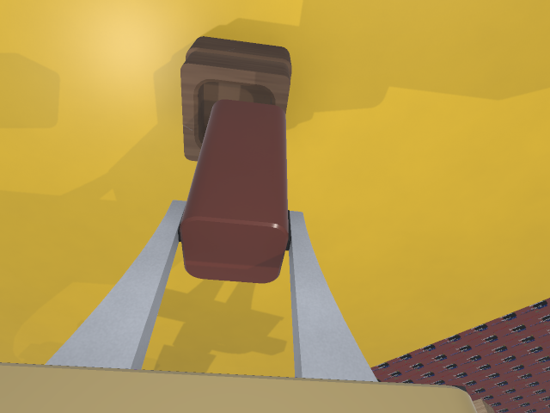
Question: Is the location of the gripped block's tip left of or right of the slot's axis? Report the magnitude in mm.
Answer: 8.9 mm right
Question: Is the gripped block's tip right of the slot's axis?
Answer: yes
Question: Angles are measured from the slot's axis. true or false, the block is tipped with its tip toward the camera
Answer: true
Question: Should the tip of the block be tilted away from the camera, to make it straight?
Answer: Yes
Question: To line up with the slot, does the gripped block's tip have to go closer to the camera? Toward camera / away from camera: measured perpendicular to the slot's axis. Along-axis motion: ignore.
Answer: yes
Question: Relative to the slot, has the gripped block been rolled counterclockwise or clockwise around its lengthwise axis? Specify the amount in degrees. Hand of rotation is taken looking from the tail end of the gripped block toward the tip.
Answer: 0 degrees
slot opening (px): [233, 121]
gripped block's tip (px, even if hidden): [247, 133]
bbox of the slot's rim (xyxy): [196, 81, 273, 156]
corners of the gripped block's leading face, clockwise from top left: [213, 98], [285, 107], [276, 163], [214, 156]
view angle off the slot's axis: 25 degrees
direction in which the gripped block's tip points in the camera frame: [0.01, -0.72, 0.70]
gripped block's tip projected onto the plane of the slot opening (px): [248, 129]
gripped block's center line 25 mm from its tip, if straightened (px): [245, 155]
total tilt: 8 degrees
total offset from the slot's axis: 9.5 mm
